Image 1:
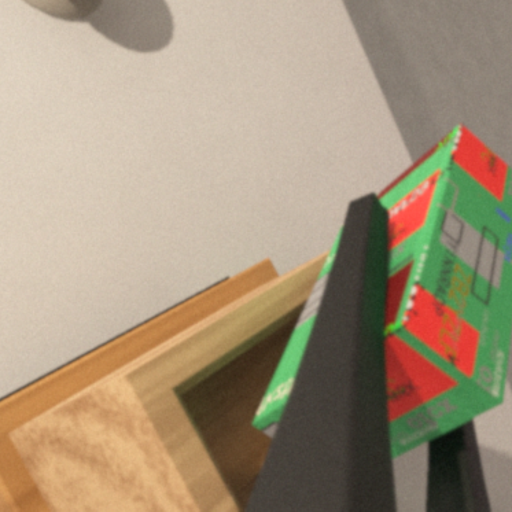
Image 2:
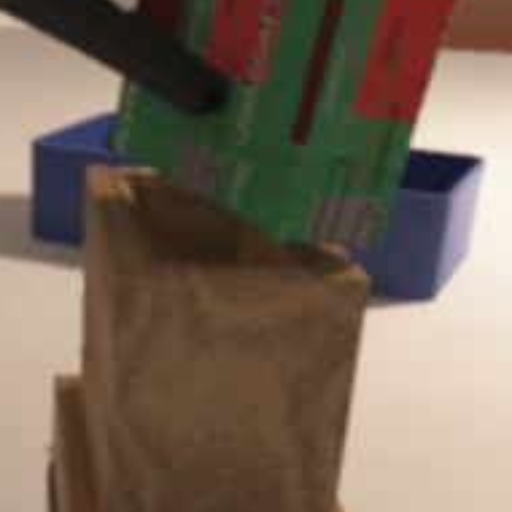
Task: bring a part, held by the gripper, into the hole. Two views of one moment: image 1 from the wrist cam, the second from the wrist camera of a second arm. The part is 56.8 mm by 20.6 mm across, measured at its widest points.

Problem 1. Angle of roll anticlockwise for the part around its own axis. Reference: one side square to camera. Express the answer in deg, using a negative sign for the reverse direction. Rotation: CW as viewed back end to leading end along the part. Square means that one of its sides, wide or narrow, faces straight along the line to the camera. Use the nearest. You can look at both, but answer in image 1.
+26.5
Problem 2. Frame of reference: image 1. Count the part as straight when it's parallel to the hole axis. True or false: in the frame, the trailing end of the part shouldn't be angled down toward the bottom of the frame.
False
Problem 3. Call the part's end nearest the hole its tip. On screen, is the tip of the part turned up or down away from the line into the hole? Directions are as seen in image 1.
down
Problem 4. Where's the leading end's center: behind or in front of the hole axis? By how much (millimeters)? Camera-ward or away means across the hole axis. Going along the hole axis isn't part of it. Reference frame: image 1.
Behind, 3.5 mm
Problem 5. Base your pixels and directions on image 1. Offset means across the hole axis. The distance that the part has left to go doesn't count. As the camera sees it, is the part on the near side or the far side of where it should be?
the far side
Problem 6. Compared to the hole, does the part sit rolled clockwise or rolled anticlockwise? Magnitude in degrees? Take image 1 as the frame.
Anticlockwise, 24.3°
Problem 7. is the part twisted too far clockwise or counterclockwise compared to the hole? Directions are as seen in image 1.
counterclockwise
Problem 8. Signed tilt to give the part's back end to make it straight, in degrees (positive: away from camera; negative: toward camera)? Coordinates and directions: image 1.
+1.8°
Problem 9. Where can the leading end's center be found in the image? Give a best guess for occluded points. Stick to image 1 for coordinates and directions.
(340, 337)
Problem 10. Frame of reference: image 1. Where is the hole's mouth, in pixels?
(321, 369)
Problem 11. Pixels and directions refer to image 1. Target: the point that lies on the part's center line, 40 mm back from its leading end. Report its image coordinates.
(471, 246)
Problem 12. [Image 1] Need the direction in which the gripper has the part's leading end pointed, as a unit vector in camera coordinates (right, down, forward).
[-0.64, 0.53, 0.55]
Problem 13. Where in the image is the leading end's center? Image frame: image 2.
(235, 193)
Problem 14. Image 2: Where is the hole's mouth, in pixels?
(208, 215)
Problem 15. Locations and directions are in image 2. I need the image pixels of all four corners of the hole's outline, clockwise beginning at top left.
(128, 175), (245, 178), (308, 264), (162, 262)
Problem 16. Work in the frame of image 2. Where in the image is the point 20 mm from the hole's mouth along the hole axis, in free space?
(218, 97)
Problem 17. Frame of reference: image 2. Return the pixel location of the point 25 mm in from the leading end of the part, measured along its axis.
(271, 41)
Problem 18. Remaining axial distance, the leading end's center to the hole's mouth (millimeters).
5.0 mm
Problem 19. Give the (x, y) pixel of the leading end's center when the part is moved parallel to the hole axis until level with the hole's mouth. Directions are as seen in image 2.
(232, 221)
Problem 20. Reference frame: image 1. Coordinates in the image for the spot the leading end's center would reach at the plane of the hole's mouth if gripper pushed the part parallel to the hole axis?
(325, 344)
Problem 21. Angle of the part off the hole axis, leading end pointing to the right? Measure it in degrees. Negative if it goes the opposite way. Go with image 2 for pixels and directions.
-8.8
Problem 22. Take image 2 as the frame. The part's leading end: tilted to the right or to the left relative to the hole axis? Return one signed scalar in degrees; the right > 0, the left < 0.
-8.8
